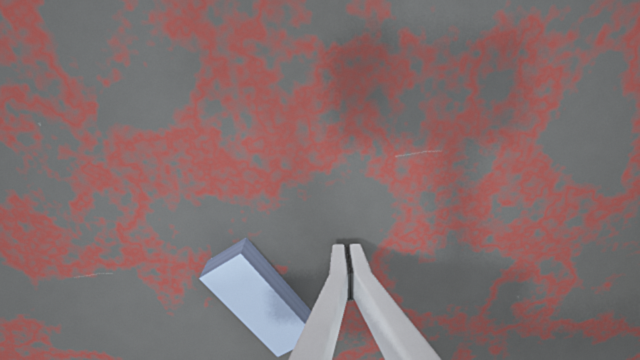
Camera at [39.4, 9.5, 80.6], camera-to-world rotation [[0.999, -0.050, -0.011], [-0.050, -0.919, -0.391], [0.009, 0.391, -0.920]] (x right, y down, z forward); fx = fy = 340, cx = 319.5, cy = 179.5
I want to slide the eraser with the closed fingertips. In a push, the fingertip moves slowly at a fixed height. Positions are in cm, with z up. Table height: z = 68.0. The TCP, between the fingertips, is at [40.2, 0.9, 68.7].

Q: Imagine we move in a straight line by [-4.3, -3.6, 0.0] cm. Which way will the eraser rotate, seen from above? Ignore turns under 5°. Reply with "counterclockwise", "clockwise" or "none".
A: clockwise

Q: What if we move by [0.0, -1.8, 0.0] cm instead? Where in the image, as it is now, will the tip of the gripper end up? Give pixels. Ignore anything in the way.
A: [347, 290]

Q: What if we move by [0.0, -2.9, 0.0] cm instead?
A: [347, 309]

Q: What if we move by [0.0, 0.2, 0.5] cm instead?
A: [347, 259]

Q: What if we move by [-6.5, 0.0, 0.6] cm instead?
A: [189, 273]
